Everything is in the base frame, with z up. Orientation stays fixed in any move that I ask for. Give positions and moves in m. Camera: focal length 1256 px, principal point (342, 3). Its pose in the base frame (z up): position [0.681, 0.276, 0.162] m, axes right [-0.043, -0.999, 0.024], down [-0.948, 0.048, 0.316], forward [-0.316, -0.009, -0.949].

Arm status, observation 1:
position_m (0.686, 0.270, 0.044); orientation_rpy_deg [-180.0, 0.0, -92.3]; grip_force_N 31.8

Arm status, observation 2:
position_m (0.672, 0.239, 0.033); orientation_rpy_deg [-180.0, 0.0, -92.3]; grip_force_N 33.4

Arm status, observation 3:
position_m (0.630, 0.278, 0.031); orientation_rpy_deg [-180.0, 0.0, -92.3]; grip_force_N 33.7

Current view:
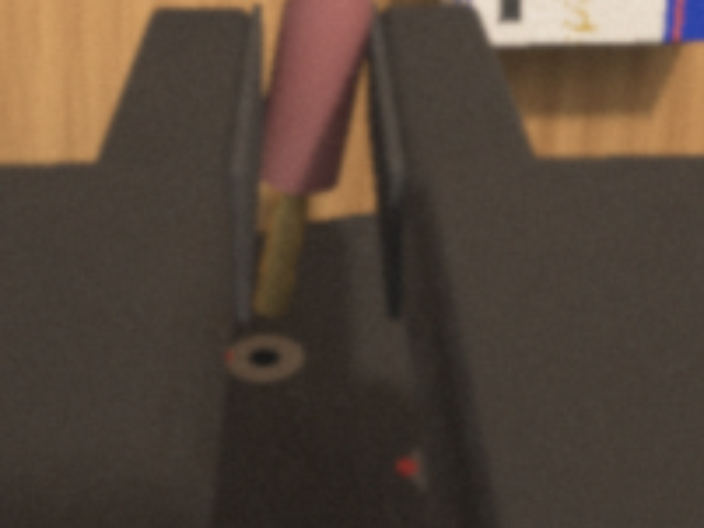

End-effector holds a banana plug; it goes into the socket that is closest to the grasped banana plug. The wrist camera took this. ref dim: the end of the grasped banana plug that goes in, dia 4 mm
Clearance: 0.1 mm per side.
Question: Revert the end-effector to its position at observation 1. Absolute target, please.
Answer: (0.686, 0.270, 0.044)

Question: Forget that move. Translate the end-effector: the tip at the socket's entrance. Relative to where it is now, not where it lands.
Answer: (-0.010, 0.001, -0.006)

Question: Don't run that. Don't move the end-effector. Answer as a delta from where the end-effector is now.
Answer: (0.000, 0.000, 0.000)
